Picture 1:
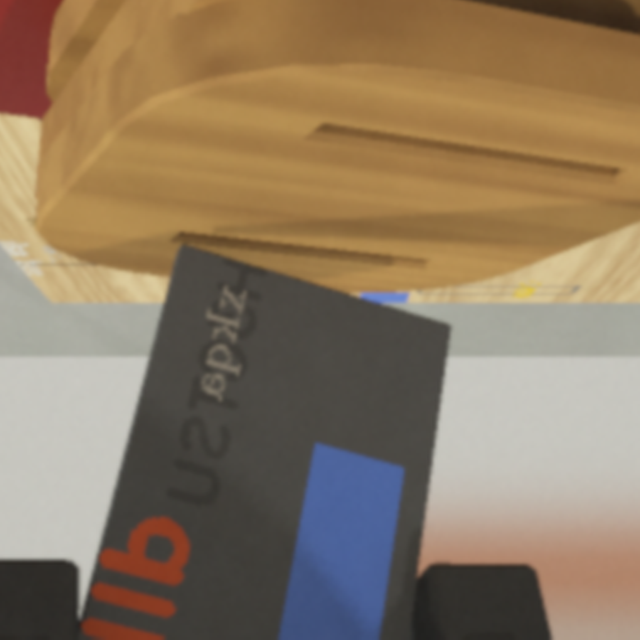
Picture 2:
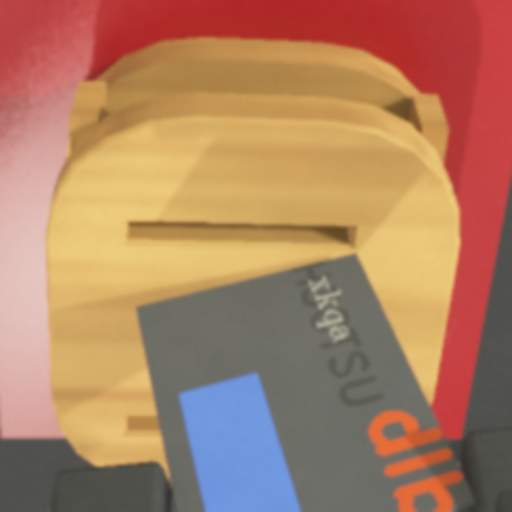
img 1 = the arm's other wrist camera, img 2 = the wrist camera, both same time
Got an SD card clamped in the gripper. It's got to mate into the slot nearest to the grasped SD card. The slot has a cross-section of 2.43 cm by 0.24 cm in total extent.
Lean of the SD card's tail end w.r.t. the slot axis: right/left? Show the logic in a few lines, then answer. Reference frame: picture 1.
Leading end at (315, 287)
20 mm back along its center line: (266, 534)
If it were straight, that would be at (317, 543)
The difference has a component of 50.8 px left
At about 13.05 px/mm, that's 50.8 / 13.05 = 3.9 mm
Its tail end leans asin(3.9 / 20) = 11° that way, so its leading end points right
=> Left

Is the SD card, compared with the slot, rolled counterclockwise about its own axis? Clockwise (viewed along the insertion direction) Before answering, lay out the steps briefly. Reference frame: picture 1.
Across its leading end, its midline runs from (179, 246) to (447, 327)
Matched to the slot, that would run from (184, 240) to (439, 331)
So it's rolled about 8° counterclockwise
=> Yes

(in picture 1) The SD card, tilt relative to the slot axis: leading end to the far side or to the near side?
Far side

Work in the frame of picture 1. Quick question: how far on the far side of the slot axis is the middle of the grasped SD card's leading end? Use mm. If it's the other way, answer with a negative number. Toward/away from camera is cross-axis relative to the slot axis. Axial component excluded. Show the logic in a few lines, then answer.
Picture 1: leading end at (315, 287), slot at (311, 251)
Picture 2: leading end at (249, 284), slot at (240, 235)
Let g be the gap along the axis, d the offset away from picture 1's camera, and s the offset to the right in picture 1
s ≈ 0.4 mm
In picture 1 it looks 2.9 mm out along the axis: 0.97 g + 0.25 d = 2.9
In picture 2 it looks 5.1 mm out along the axis: 0.61 g - 0.73 d + 0.3 s = 5.1
Solving: g = 3.9 mm, d = -3.6 mm
=> -3.6
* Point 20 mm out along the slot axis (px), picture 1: (312, 492)
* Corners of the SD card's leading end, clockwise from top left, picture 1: (182, 242), (452, 323), (442, 330), (177, 250)
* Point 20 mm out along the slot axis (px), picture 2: (238, 372)
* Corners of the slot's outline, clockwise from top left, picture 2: (126, 223), (352, 229), (350, 247), (126, 242)
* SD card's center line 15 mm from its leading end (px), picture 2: (285, 393)
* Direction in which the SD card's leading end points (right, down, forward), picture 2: [-0.31, -0.46, 0.83]
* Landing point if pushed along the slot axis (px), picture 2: (249, 260)
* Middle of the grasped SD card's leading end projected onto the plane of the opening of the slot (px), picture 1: (315, 241)
